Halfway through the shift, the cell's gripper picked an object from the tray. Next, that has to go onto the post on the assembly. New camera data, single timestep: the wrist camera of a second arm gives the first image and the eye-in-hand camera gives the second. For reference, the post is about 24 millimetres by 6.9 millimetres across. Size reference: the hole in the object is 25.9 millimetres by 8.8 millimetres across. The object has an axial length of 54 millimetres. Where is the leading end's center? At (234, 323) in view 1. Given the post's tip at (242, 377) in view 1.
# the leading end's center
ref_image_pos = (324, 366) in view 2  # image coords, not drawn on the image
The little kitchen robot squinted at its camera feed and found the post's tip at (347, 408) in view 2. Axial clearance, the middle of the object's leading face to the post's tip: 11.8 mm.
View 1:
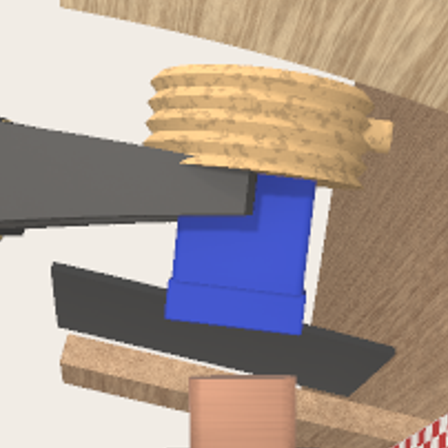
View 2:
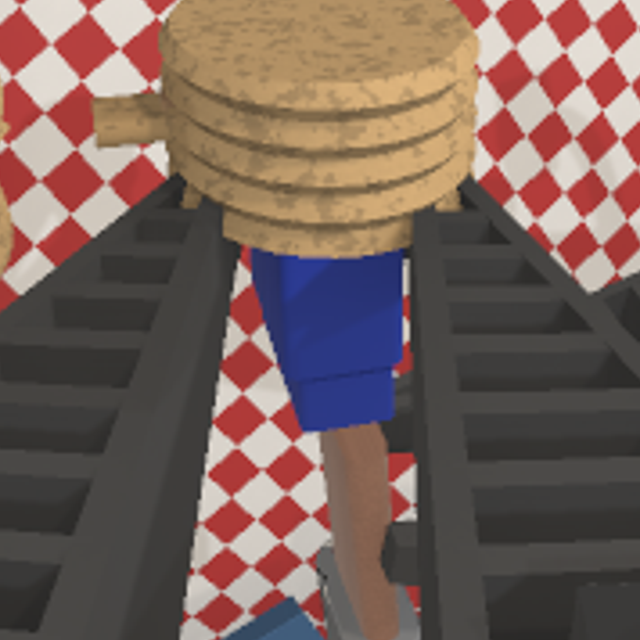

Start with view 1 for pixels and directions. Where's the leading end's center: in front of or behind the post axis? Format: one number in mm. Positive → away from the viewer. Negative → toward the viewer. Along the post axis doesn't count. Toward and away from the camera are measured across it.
+3.3
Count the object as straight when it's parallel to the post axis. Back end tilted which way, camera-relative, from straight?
Toward the camera.
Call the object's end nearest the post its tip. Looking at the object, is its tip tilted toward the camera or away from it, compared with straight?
away
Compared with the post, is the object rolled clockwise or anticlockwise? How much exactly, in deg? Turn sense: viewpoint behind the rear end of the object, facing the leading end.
clockwise, 2 degrees
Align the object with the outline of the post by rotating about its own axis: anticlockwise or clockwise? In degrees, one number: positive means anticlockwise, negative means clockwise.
+2
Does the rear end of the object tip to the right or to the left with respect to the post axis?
right
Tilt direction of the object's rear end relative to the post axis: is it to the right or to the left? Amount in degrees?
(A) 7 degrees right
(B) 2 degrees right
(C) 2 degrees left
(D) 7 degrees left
A
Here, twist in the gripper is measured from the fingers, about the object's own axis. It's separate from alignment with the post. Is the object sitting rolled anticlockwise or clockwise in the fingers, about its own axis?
anticlockwise
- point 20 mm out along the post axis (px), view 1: (241, 286)
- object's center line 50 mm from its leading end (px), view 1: (261, 101)
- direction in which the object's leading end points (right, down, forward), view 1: [-0.12, 0.96, 0.23]
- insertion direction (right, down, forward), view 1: [0.01, 0.99, 0.14]
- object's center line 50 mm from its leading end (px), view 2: (316, 46)
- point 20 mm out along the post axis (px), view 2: (337, 313)
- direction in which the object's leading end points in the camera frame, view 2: [0.00, 0.93, 0.37]
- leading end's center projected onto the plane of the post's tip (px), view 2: (330, 420)
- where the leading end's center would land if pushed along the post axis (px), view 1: (235, 375)
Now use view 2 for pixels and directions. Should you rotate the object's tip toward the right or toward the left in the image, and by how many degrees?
Toward the right, 4°
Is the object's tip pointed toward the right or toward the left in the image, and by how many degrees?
Toward the left, 4°
